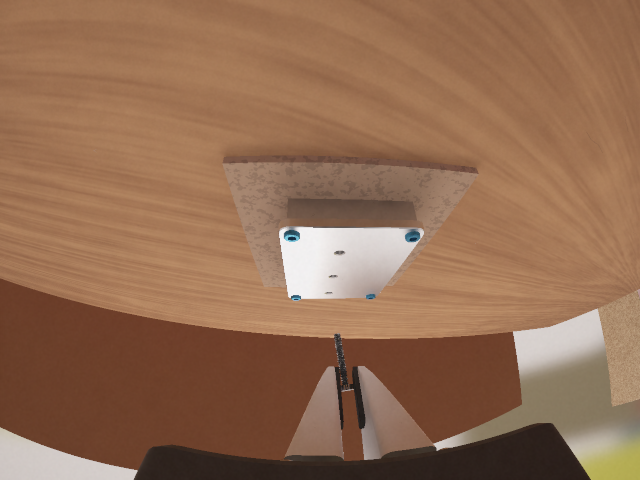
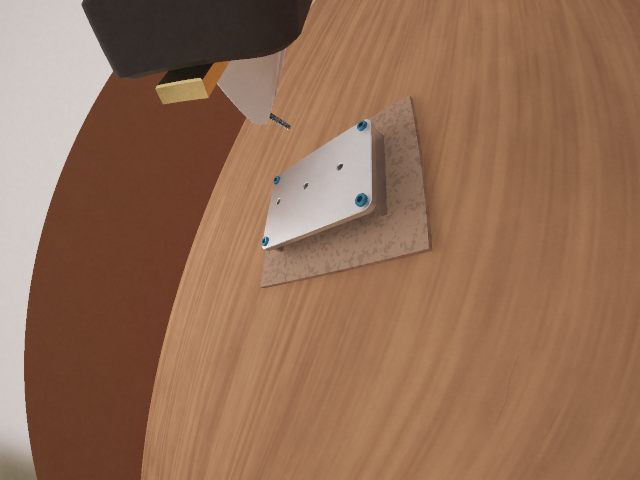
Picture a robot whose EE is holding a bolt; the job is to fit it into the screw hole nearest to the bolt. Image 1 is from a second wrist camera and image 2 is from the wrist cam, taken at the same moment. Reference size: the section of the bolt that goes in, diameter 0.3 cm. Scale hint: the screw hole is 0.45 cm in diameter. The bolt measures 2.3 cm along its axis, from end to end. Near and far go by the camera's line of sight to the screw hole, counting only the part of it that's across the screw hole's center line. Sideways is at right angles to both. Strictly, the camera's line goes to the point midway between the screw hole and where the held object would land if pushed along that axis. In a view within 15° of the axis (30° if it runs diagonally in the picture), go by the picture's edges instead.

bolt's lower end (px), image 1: (336, 334)
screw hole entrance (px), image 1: (339, 253)
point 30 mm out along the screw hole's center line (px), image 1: (343, 317)
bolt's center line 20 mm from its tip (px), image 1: (345, 382)
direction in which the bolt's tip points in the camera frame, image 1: [-0.14, -0.82, 0.55]
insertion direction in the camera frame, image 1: [-0.02, -0.88, 0.47]
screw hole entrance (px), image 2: (339, 166)
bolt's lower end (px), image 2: (289, 127)
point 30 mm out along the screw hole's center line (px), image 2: (298, 139)
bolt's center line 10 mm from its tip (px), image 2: (274, 118)
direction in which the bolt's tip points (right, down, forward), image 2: [0.67, 0.25, 0.70]
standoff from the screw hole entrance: 36.9 mm
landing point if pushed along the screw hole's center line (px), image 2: (340, 161)
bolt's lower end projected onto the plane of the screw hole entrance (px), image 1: (333, 252)
